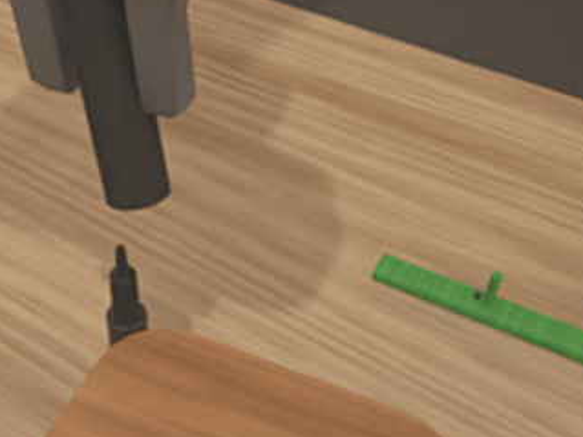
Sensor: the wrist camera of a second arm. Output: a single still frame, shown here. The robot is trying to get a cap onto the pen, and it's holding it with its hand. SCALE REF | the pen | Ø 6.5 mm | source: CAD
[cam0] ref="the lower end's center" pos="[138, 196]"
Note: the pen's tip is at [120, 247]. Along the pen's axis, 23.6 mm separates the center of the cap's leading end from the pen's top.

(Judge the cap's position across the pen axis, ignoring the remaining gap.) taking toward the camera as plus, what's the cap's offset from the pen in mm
+12 mm
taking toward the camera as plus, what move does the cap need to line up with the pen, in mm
-12 mm
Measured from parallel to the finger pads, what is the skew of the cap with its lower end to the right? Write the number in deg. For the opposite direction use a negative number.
11
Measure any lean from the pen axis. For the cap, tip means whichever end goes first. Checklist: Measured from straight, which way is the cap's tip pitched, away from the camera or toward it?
The tip is pitched 17° toward the camera.
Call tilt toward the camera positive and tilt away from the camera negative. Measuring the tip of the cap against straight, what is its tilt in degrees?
+17°
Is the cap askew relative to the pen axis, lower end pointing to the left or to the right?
Right
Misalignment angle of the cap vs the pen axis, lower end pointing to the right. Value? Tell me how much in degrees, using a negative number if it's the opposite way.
7
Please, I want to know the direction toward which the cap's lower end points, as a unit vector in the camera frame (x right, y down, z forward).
[0.17, 0.88, 0.43]
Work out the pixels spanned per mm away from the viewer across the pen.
3.4
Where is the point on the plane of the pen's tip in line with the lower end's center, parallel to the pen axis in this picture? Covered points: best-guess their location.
[145, 289]
